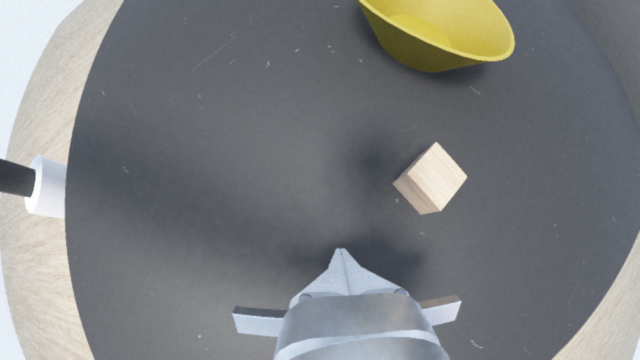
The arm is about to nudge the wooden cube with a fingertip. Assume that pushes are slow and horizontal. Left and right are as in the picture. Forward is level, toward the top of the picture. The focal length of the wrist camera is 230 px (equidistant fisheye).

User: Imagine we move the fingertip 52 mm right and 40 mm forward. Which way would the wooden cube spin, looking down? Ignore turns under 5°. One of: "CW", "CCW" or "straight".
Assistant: straight

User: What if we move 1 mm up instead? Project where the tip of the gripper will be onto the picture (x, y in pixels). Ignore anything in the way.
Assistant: (340, 253)
